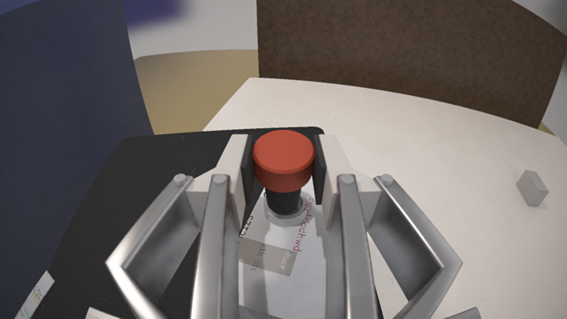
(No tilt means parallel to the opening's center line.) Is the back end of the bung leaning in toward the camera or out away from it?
toward

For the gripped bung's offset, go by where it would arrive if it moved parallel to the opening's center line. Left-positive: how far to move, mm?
-1.5 mm

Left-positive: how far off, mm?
1.5 mm

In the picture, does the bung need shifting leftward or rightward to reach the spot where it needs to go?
It needs shifting rightward.
